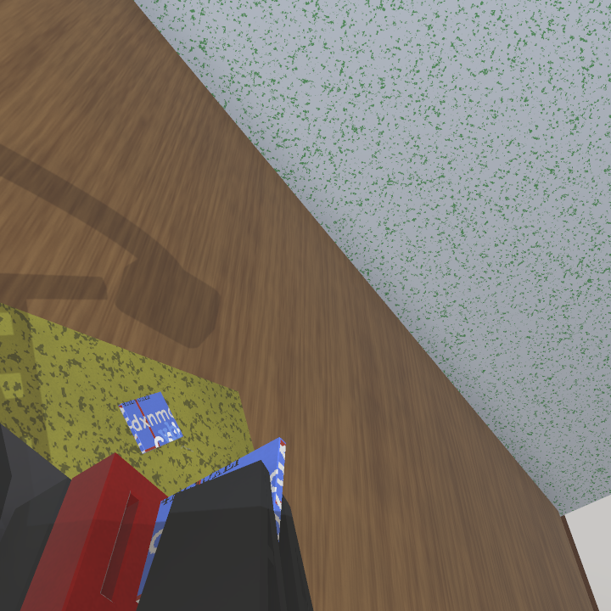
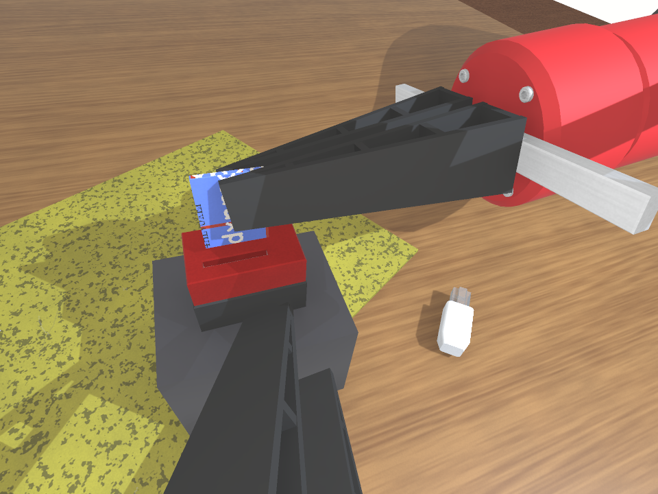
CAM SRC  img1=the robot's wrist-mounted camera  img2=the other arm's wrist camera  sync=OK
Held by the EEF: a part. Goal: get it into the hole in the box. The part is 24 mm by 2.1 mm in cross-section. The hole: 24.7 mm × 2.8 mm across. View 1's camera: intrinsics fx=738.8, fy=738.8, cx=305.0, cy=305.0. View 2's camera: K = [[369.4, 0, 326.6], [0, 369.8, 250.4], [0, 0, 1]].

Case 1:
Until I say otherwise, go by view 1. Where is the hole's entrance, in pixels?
(123, 542)

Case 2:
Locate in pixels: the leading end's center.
(152, 551)

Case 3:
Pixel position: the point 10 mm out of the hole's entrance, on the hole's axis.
(159, 522)

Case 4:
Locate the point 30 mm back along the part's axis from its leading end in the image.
(271, 489)

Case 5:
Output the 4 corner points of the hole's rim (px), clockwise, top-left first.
(132, 492), (141, 499), (113, 599), (102, 592)

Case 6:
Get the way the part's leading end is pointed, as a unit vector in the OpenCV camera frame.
[-0.80, 0.49, 0.34]

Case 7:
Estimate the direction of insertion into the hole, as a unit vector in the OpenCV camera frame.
[-0.80, 0.50, 0.34]

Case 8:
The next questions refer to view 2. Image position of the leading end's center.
(237, 241)

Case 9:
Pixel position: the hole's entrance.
(235, 257)

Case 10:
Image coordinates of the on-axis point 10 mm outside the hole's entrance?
(232, 239)

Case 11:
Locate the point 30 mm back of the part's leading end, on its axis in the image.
(228, 177)

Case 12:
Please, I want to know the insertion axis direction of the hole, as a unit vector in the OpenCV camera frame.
[-0.07, 0.67, 0.74]

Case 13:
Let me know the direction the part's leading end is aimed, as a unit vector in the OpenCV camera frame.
[-0.08, 0.67, 0.74]

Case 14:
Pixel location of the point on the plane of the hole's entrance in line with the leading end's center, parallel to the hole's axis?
(239, 249)

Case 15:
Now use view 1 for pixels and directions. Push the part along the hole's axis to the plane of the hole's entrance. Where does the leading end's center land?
(134, 560)

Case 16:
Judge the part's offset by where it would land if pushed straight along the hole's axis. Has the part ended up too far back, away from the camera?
Yes

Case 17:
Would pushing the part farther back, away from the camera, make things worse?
Yes
